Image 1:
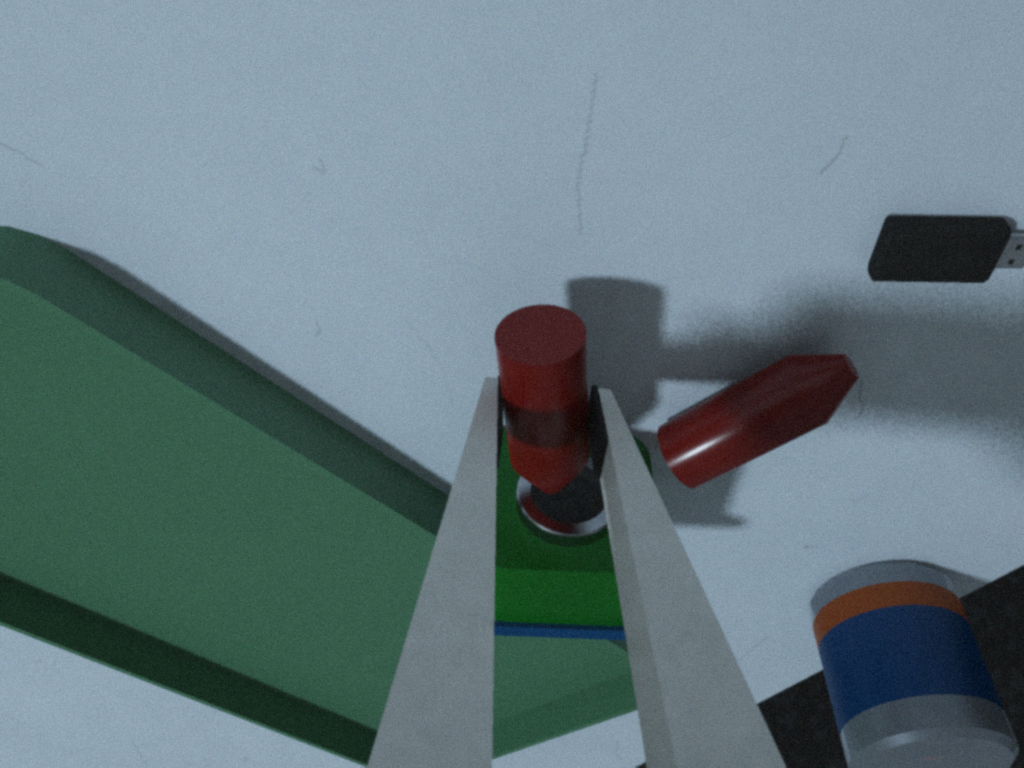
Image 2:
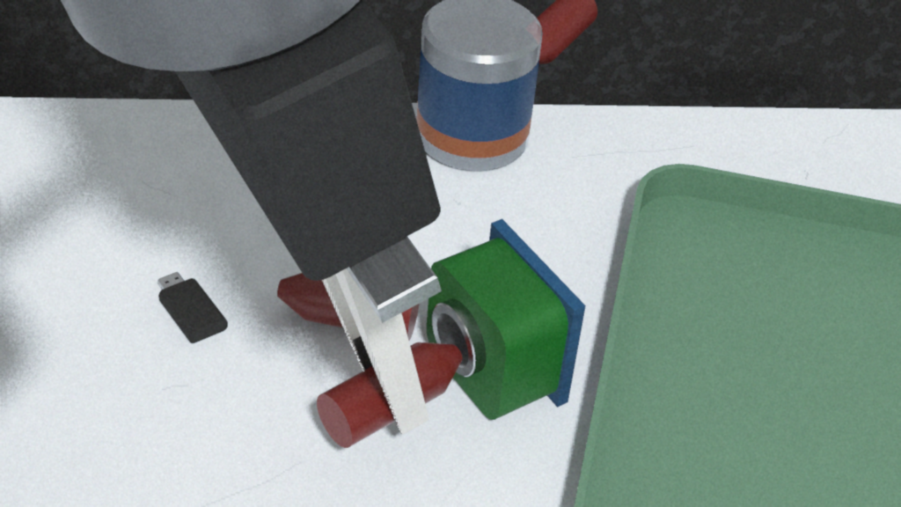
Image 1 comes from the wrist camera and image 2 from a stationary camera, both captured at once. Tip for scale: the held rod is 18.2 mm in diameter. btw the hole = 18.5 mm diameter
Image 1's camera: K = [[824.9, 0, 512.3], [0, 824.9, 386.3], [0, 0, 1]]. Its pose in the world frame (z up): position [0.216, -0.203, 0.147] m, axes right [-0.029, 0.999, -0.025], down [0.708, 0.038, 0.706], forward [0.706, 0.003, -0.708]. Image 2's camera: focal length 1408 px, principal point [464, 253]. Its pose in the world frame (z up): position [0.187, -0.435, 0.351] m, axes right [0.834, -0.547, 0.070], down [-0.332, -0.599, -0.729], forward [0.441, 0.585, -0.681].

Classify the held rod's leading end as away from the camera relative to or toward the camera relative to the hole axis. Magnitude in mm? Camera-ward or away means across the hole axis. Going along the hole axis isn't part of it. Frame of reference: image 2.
Toward, 1.6 mm

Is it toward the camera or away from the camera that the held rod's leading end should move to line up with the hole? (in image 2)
Away

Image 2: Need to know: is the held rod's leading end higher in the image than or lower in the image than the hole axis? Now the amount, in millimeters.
Lower, 4.2 mm

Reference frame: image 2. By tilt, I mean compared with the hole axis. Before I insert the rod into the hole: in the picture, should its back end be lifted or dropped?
Lifted

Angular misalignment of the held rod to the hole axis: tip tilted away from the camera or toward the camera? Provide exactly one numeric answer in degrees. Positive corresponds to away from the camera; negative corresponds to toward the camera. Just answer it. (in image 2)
4
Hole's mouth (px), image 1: [569, 491]
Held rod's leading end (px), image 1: [551, 483]
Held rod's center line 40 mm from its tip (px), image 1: [542, 360]
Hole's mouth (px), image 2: [452, 340]
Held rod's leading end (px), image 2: [455, 353]
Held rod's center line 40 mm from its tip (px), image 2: [353, 410]
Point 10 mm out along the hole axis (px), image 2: [425, 351]
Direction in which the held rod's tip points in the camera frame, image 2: [0.77, -0.39, 0.50]
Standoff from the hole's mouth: 1.4 mm
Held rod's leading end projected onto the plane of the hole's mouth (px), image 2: [459, 351]
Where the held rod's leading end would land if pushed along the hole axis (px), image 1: [551, 486]

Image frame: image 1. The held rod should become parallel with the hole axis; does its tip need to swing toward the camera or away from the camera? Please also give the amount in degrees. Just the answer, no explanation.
Toward, 1°
